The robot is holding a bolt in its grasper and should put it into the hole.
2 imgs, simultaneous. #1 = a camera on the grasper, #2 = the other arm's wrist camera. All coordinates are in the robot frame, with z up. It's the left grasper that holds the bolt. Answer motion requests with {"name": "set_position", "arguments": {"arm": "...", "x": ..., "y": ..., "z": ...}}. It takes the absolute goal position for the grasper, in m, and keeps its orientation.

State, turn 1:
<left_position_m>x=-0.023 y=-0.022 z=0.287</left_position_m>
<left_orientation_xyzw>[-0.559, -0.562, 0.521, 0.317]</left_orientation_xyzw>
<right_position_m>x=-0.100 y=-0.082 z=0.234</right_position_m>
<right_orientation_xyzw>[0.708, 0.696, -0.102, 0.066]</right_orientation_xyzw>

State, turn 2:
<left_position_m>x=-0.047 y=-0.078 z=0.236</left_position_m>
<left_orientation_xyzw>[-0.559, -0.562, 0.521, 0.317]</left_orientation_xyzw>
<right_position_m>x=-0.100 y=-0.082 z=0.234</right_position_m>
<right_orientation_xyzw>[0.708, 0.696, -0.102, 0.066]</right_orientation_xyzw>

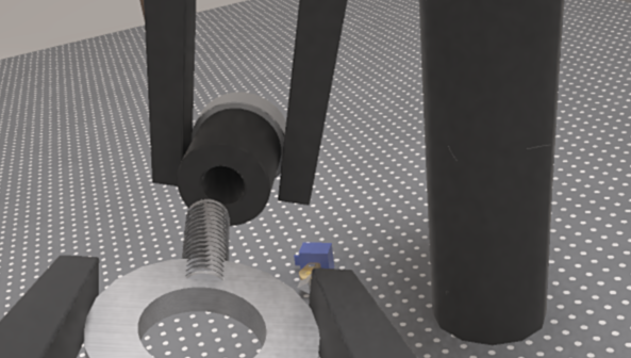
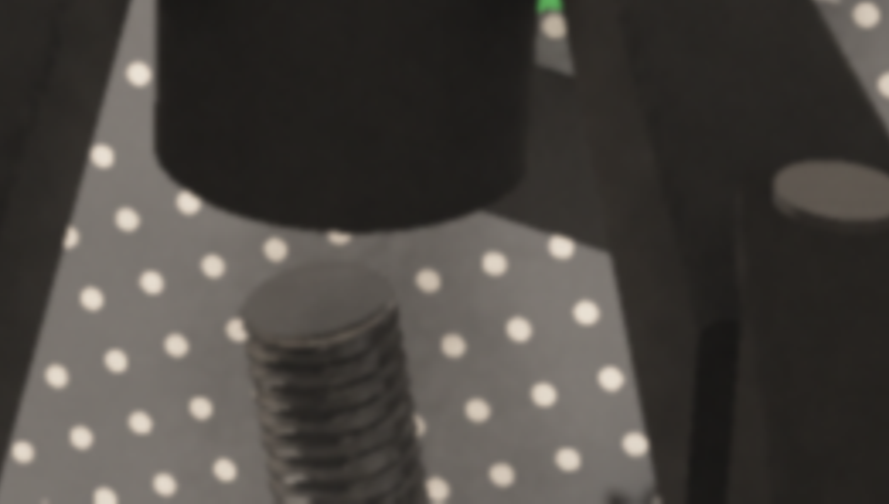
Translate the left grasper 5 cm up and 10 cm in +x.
{"name": "set_position", "arguments": {"arm": "left", "x": 0.053, "y": -0.078, "z": 0.286}}
